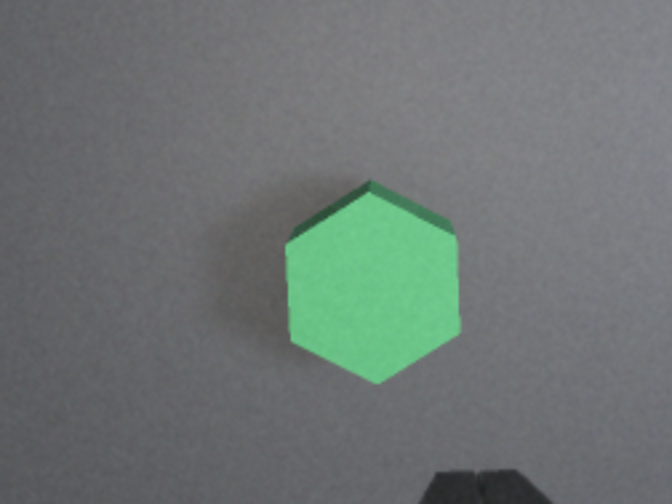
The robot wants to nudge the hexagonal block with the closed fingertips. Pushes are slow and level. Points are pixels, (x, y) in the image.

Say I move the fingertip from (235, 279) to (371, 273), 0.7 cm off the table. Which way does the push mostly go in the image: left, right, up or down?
right

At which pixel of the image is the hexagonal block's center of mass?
(373, 278)

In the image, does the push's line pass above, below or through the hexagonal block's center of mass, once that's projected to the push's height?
Through it

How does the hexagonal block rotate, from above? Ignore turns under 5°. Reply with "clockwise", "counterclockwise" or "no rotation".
no rotation
